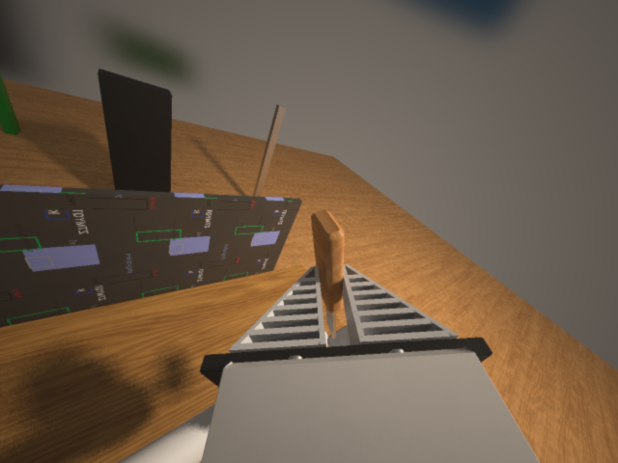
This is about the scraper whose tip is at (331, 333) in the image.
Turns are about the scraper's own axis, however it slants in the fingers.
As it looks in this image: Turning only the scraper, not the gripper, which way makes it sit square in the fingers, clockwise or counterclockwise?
clockwise
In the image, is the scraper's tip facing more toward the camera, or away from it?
away
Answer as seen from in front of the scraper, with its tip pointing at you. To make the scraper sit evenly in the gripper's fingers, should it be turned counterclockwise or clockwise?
counterclockwise
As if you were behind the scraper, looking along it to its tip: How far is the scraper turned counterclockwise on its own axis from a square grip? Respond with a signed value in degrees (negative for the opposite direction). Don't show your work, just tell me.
17
